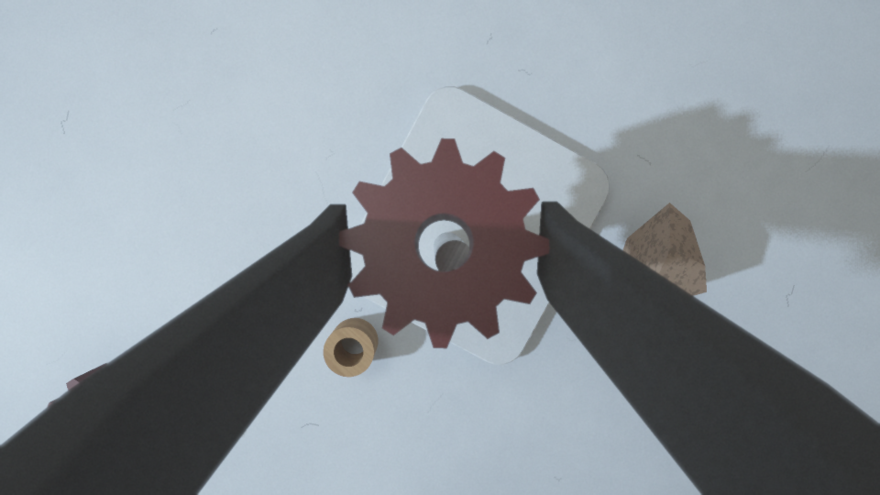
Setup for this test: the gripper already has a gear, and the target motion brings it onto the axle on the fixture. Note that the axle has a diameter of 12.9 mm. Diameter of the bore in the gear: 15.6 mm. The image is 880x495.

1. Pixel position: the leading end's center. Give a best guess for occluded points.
(444, 245)

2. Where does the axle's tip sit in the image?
(454, 259)

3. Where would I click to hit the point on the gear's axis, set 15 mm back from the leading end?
(444, 243)

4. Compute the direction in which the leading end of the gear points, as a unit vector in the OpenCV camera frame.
[0.00, 0.05, 1.00]

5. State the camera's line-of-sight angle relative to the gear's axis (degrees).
2

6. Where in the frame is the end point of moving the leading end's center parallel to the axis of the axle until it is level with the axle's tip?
(442, 242)

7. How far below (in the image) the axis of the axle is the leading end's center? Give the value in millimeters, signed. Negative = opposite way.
-6

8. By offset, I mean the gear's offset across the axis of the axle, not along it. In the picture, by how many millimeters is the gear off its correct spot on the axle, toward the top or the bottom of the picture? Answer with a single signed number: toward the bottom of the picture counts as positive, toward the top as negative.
-6 mm

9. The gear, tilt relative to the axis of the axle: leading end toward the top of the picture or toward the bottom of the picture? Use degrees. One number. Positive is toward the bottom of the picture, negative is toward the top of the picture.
6

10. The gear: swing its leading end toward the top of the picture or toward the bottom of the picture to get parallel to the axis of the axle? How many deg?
6° up

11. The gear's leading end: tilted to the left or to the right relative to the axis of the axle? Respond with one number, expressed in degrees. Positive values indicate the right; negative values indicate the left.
2

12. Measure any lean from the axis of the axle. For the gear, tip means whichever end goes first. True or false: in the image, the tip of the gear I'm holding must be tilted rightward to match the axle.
False
